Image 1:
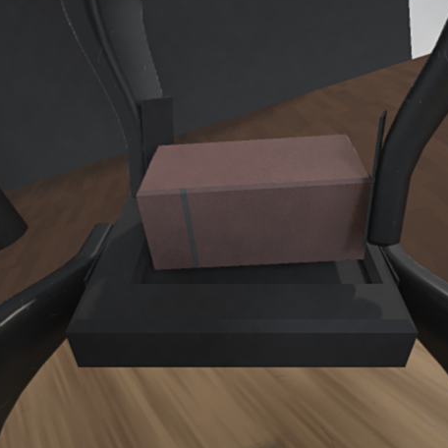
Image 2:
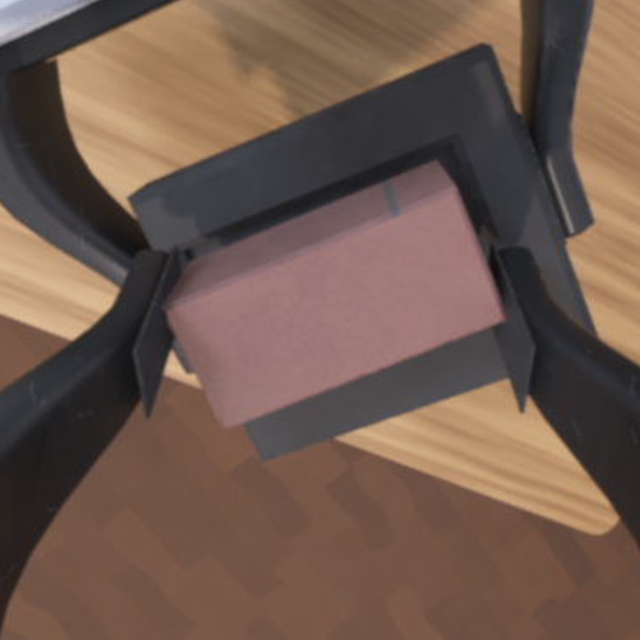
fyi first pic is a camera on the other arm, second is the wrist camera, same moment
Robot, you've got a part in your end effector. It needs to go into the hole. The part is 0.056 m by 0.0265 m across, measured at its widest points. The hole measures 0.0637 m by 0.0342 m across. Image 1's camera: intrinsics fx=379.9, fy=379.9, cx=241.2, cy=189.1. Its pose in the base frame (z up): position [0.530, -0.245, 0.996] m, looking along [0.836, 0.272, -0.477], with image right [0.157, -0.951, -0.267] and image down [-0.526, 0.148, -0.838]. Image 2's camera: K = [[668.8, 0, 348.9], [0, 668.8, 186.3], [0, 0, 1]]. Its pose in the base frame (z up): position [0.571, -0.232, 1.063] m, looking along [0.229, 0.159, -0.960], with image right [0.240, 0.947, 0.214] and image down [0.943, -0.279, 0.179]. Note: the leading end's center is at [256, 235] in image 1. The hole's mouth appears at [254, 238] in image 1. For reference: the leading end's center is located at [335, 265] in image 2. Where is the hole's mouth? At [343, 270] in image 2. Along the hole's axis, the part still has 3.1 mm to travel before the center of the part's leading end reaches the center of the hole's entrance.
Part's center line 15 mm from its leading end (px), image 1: [254, 193]
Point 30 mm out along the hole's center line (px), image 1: [256, 150]
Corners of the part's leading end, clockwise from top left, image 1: [173, 216], [339, 207], [359, 259], [159, 269]
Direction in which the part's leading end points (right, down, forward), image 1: [0.07, 0.85, 0.53]
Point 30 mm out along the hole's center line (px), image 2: [334, 333]
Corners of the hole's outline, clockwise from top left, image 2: [180, 253], [453, 144], [509, 288], [246, 383]
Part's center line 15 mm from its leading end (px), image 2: [335, 292]
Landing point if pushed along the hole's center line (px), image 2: [336, 260]
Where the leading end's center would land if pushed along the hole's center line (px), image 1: [256, 243]
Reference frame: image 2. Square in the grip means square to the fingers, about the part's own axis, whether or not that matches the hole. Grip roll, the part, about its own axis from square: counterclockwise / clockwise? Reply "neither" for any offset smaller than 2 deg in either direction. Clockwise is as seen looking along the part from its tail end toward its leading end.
Counterclockwise
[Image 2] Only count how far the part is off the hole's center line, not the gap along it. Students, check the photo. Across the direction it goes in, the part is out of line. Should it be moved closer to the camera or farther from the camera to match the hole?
Farther
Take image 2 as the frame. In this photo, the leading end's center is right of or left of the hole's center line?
Left
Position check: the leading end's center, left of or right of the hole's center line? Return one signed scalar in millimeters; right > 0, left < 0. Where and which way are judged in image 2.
-1.9
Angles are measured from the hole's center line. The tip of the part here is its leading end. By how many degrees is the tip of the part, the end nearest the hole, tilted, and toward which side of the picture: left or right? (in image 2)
3° to the left
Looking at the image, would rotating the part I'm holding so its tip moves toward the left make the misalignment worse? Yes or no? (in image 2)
Yes
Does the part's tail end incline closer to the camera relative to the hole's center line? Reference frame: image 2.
Yes
